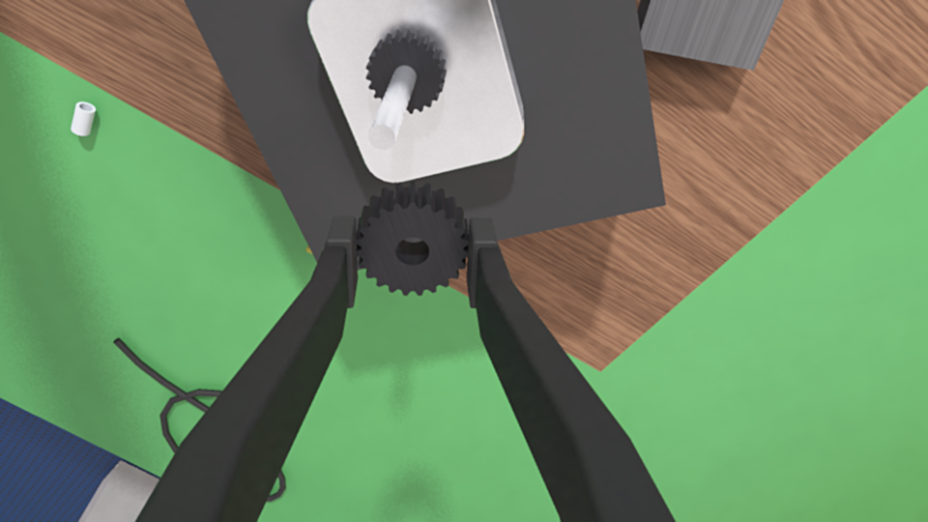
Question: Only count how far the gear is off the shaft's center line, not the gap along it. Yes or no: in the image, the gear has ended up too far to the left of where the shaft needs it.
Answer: No
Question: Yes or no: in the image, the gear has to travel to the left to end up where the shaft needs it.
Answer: Yes
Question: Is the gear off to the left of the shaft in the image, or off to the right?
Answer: It's off to the right.
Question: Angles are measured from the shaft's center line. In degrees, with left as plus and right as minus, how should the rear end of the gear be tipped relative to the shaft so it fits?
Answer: +6.3°
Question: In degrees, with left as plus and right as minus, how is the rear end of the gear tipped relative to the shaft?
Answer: -6.3°
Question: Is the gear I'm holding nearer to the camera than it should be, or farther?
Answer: It's farther than it should be.
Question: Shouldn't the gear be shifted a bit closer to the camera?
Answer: Yes
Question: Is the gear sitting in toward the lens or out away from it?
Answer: out
